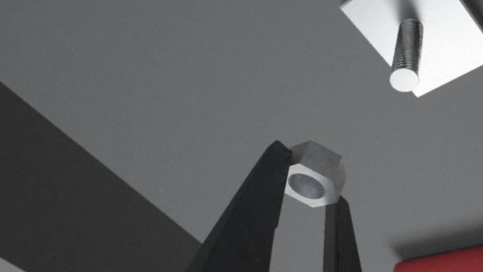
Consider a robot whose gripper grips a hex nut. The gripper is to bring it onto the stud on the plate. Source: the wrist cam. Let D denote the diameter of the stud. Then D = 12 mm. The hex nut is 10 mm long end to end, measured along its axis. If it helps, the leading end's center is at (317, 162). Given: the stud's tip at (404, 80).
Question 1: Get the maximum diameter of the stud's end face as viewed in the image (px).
30
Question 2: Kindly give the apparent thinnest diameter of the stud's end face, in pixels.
24
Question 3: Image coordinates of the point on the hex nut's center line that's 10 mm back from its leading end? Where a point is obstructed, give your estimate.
(306, 186)
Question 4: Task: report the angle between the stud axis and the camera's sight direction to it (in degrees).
36.3
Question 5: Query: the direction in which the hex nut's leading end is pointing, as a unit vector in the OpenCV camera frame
[0.31, -0.65, 0.70]
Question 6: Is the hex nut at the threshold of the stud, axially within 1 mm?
no
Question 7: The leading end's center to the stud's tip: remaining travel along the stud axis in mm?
40.2 mm
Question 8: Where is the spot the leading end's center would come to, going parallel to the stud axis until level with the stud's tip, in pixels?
(341, 89)
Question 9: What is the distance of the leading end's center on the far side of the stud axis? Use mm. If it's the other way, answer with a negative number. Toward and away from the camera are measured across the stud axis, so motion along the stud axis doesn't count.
11.7
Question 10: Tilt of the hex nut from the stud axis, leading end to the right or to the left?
right
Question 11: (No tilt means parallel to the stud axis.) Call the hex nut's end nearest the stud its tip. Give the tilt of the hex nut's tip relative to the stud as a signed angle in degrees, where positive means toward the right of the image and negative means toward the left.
+5.9°
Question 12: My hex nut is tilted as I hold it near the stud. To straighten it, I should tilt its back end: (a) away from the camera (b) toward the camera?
b
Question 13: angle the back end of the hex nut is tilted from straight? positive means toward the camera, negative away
-2.8°
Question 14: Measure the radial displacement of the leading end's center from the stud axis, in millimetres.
26.1
